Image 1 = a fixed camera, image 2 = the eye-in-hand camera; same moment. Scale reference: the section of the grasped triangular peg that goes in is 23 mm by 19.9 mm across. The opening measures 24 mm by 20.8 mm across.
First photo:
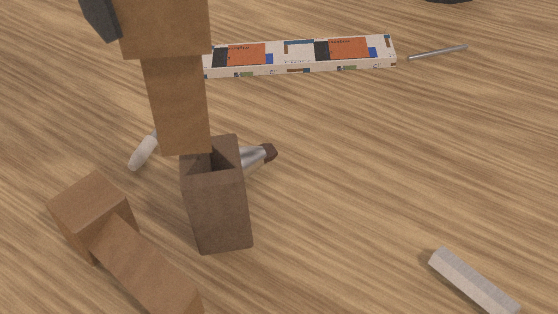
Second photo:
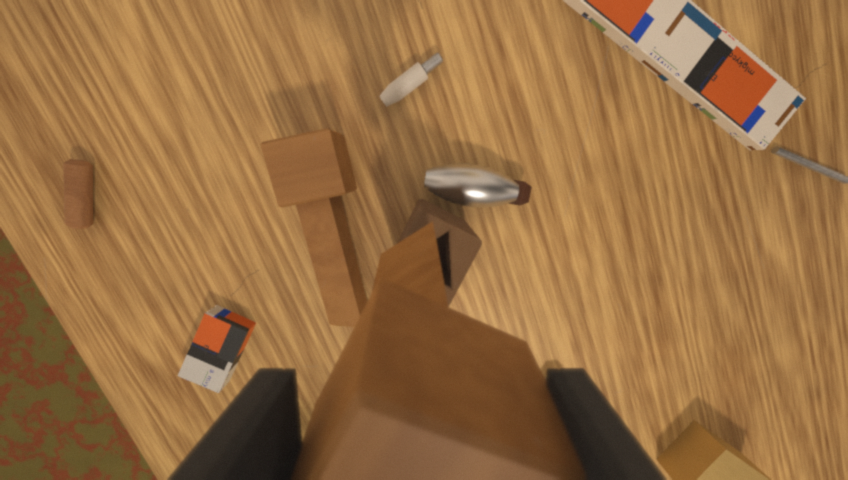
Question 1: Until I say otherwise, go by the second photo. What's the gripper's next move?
Swing the grasped triangular peg's rear end 7.5° toward the top of the picture, pivoting on its leading end. Shift the grasped triangular peg 6.7 mm to the right and 6.7 mm toward the bottom of the picture. Then push it straight in.
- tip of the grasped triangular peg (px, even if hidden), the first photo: x=187, y=145
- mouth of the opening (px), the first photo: x=209, y=160
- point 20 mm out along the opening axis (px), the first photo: x=202, y=130
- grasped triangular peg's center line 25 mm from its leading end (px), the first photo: x=181, y=108
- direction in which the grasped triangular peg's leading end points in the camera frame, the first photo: [-0.03, 0.62, 0.78]
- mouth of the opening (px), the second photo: x=433, y=261
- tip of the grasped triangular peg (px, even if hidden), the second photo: x=416, y=250
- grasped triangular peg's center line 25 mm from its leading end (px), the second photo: x=416, y=279
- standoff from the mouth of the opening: 9.3 mm
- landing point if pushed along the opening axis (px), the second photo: x=416, y=245
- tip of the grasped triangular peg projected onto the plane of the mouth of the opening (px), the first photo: x=190, y=158

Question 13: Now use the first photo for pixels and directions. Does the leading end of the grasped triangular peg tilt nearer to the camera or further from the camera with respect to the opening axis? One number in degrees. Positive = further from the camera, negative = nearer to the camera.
6.8

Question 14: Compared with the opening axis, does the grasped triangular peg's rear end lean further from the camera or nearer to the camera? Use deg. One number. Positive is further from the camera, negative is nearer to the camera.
-6.8

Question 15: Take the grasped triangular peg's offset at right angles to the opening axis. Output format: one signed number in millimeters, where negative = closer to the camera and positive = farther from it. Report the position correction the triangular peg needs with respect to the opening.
-4.1

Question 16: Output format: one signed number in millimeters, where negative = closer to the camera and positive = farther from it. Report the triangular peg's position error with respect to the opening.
4.1
